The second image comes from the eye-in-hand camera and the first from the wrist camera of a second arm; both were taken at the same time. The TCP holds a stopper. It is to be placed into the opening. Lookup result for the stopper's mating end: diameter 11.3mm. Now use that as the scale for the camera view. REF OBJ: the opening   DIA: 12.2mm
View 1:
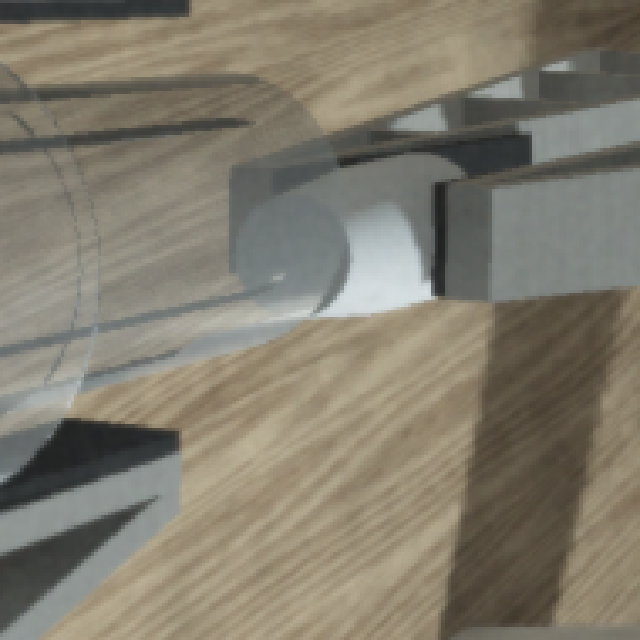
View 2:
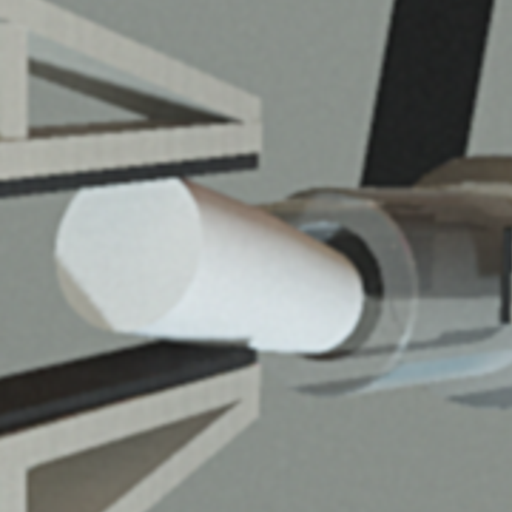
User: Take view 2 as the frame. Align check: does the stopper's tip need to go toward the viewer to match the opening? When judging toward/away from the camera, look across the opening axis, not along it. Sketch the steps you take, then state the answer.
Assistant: View 2: tip at [315, 299], opening at [322, 291]
View 1: tip at [292, 256], opening at [228, 209]
Let g be the gap along the axis, d the offset away from view 2's camera, and s the offset downward in view 2
s ≈ 0.6 mm
In view 2 it looks 0.6 mm out along the axis: 0.48 g + 0.88 d = 0.6
In view 1 it looks 4.0 mm across the axis (down is positive): -0.94 d + 0.33 s = 4.0
Solving: g = 8.7 mm, d = -4.0 mm
Final answer: no
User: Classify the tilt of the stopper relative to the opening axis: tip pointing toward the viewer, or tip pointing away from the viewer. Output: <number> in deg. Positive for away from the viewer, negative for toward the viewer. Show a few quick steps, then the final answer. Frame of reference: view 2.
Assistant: Tip at [315, 299]
20 mm back along its center line: [196, 266]
If it were straight, that would be at [184, 308]
The difference has a component of 11.6 px toward the viewer
At about 11.4 px/mm, that's 11.6 / 11.4 = 1.0 mm
Its back end leans asin(1.0 / 20) = 3° that way, so its tip points away from the viewer
Final answer: 3
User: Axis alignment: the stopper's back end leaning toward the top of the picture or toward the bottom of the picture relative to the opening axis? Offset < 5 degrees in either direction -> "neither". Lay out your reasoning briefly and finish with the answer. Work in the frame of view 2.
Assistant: Tip at [315, 299]
20 mm back along its center line: [196, 266]
If it were straight, that would be at [184, 308]
The difference has a component of 41.4 px toward the top of the picture
At about 13.43 px/mm, that's 41.4 / 13.43 = 3.1 mm
Its back end leans asin(3.1 / 20) = 9° that way, so its tip points toward the bottom of the picture
Final answer: up
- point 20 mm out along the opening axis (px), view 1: [367, 185]
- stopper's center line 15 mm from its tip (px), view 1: [360, 239]
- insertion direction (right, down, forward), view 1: [-0.43, 0.00, -0.90]
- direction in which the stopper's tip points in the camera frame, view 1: [-0.28, -0.03, -0.96]
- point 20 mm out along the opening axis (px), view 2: [200, 299]
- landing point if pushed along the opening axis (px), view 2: [363, 296]
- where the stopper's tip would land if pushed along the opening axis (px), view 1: [229, 270]
